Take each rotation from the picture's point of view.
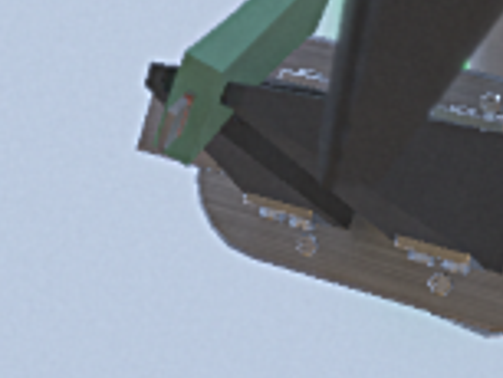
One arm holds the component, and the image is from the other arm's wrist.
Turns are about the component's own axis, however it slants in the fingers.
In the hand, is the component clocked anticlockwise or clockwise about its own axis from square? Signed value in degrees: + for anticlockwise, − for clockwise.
-19.4
